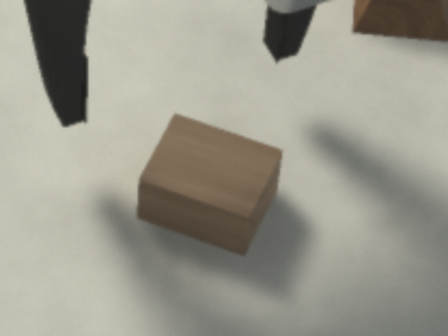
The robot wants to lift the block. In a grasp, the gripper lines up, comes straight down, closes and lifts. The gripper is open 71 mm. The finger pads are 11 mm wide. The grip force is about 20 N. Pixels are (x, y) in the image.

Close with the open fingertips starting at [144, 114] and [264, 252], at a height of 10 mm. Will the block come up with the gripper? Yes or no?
Yes
